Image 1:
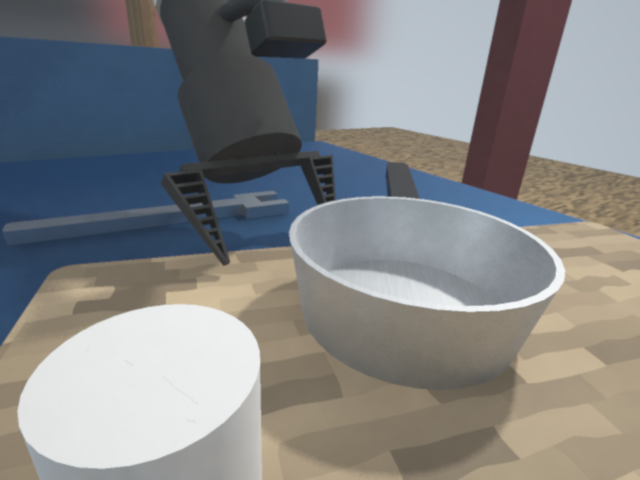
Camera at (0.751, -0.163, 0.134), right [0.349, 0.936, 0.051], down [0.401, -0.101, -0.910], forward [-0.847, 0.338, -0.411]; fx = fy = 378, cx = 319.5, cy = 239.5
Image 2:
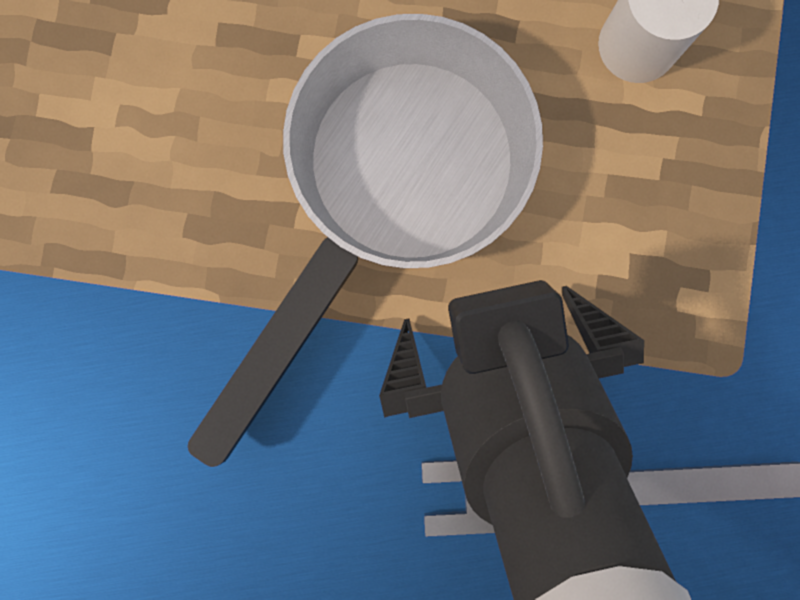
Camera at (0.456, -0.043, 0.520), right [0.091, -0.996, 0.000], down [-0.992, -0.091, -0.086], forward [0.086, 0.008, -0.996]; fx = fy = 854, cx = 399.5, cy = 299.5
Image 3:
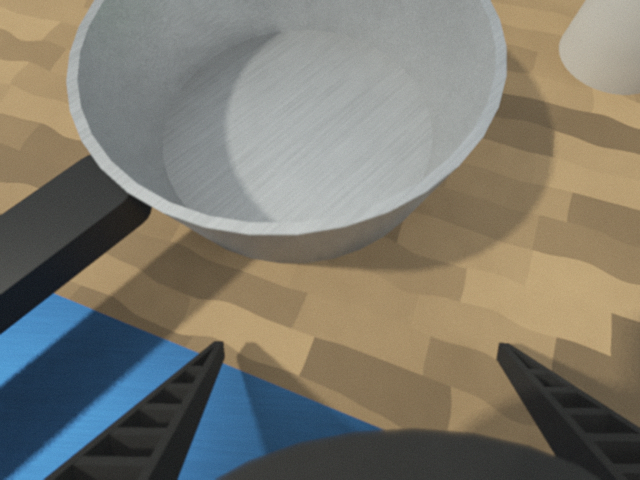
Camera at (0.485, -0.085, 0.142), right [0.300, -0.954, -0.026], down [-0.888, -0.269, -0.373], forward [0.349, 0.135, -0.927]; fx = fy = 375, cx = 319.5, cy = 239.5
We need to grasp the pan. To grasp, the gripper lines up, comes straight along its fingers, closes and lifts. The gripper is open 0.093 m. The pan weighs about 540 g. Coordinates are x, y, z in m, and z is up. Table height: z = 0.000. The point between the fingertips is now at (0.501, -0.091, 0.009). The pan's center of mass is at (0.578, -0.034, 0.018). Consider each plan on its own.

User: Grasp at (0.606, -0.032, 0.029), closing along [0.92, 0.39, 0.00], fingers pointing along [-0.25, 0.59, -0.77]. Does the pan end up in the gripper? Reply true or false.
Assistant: false

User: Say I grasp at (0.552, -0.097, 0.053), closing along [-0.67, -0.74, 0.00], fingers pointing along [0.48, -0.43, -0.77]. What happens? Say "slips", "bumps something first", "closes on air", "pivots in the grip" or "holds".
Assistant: closes on air

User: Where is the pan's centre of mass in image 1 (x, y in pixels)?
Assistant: (408, 276)
